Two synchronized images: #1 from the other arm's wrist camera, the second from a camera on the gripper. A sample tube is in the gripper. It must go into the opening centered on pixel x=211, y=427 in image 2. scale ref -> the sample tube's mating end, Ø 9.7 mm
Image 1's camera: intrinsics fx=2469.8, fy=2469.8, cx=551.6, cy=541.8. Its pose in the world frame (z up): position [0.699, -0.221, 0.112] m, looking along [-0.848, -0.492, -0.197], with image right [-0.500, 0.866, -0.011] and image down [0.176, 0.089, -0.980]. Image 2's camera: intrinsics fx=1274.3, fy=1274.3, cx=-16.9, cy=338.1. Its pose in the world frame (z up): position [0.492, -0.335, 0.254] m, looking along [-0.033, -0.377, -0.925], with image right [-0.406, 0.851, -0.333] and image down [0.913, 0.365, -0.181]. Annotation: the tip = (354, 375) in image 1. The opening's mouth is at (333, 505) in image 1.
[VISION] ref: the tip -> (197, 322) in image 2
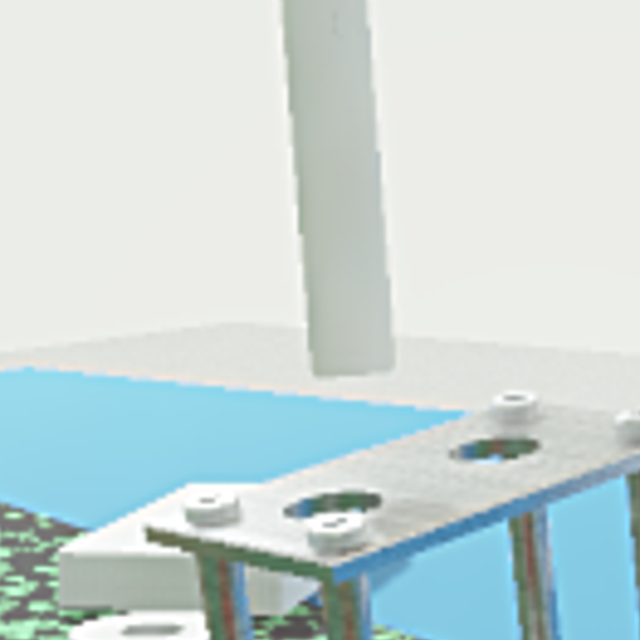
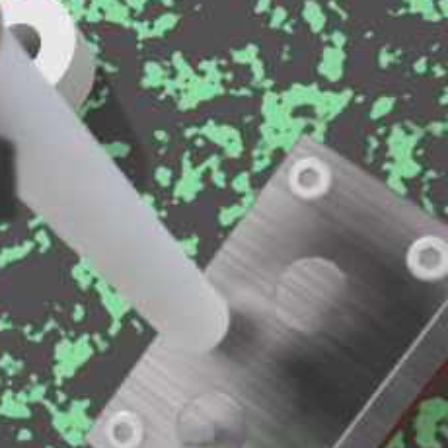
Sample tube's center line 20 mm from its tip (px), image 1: (339, 195)
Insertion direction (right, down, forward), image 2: [0.41, 0.08, 0.91]
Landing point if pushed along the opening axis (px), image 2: (215, 329)
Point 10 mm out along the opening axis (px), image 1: (321, 416)
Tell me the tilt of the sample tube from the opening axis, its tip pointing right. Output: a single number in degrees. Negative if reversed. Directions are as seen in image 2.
-0.4
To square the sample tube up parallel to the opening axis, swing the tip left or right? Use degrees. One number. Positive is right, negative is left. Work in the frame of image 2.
0.4
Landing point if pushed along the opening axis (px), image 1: (366, 468)
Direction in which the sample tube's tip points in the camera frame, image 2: [0.39, 0.26, 0.88]
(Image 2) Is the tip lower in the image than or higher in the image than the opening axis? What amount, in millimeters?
14.8 mm higher
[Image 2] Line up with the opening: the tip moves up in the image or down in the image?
Down
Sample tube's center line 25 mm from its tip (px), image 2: (147, 268)
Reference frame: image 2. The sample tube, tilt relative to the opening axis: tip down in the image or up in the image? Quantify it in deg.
10.7 degrees down
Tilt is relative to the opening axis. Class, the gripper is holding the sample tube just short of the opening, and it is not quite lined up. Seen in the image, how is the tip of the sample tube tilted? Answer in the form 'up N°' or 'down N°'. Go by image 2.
down 10.7°
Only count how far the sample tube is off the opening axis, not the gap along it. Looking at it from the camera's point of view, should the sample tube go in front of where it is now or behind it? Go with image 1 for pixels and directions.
front
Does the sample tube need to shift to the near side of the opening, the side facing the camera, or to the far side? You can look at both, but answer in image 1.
near
